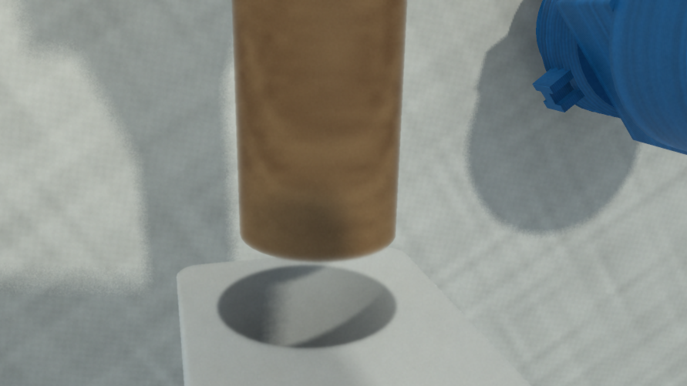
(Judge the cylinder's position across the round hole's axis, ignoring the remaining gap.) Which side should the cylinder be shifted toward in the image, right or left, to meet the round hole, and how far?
Left, 1.4 mm
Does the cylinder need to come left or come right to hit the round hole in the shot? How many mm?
Left, 1.4 mm
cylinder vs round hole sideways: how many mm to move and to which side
1.4 mm, left
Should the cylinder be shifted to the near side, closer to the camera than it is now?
No
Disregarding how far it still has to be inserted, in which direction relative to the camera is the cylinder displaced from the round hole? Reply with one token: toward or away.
toward
